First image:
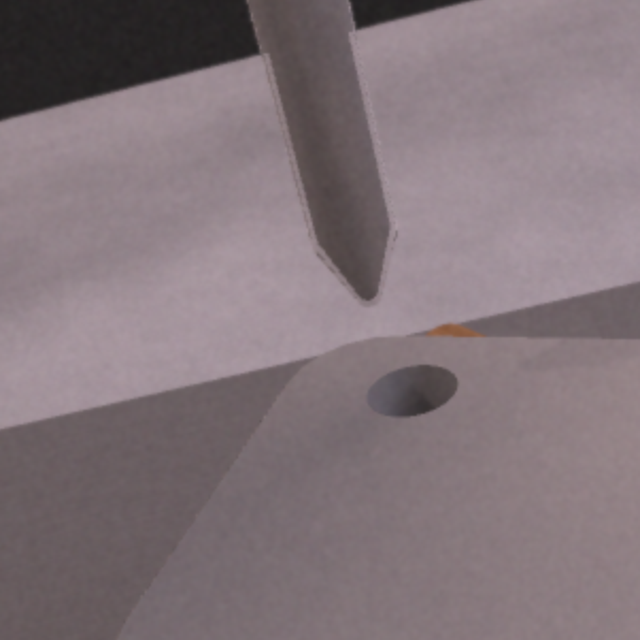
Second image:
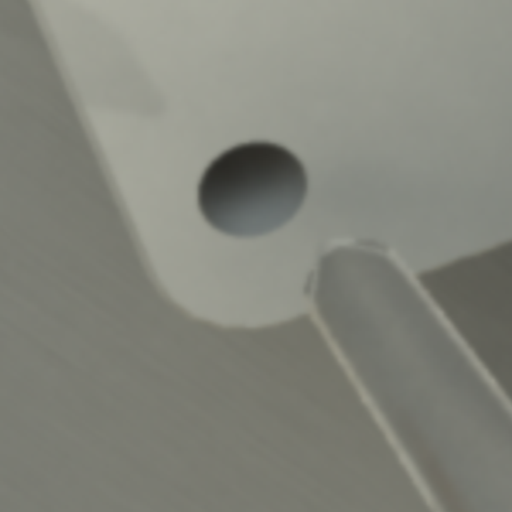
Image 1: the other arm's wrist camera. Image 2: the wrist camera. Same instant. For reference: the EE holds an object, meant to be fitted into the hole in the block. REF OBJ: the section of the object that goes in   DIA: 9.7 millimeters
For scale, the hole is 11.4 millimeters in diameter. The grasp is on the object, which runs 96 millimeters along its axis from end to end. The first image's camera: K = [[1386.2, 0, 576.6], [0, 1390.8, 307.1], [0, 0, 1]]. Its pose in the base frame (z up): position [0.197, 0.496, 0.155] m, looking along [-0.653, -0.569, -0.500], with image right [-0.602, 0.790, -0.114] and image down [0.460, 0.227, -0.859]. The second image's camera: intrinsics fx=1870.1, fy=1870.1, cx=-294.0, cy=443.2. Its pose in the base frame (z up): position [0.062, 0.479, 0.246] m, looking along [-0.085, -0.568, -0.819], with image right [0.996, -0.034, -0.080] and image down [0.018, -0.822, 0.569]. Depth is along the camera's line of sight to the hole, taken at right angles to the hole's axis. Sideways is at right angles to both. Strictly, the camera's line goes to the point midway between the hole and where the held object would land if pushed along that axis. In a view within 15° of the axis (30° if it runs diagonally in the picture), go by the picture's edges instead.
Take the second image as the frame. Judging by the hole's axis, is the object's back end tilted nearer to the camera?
Yes
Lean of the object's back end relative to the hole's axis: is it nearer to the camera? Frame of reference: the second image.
Yes
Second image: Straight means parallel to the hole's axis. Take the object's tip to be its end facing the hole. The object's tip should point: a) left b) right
b
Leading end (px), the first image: [369, 300]
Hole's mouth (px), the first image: [412, 390]
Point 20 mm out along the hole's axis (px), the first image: [382, 246]
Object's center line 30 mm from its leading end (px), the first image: [313, 62]
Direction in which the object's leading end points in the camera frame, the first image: [0.10, 0.80, 0.59]
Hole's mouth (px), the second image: [252, 190]
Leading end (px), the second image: [329, 249]
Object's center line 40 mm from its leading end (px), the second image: [472, 456]
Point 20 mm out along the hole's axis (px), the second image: [284, 284]
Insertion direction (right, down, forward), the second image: [0.08, -0.57, 0.82]
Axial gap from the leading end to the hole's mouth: 16 mm
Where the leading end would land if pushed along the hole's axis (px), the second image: [300, 177]
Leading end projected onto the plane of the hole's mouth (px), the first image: [394, 413]
